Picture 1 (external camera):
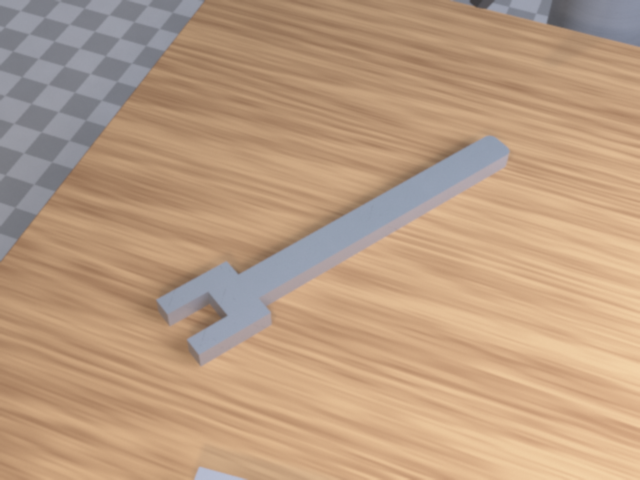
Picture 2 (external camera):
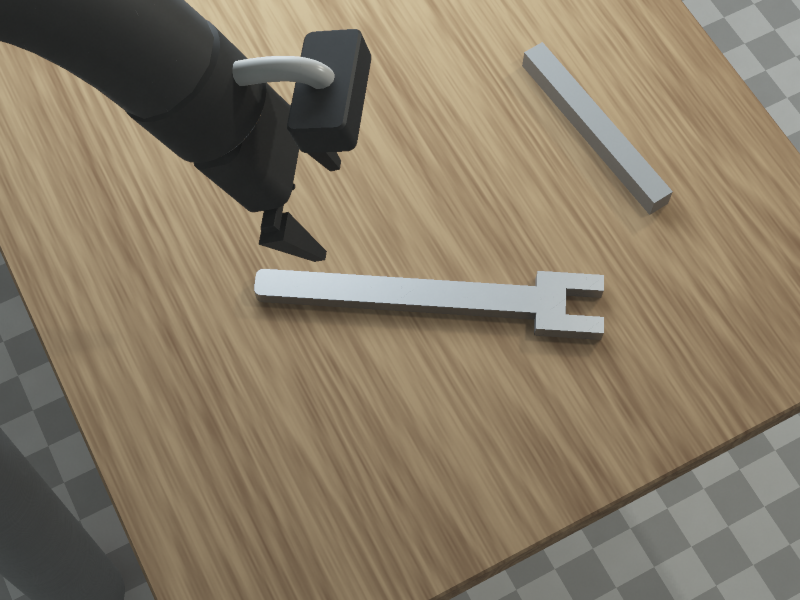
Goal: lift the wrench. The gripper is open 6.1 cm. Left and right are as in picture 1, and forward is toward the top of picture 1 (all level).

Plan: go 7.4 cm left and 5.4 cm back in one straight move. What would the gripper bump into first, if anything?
Nothing
